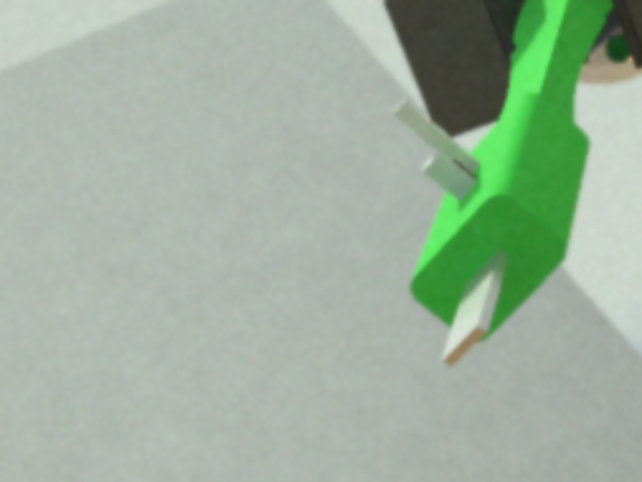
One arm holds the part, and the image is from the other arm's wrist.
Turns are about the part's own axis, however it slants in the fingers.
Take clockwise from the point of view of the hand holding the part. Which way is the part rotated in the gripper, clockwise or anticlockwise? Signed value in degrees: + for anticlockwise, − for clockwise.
-26.7
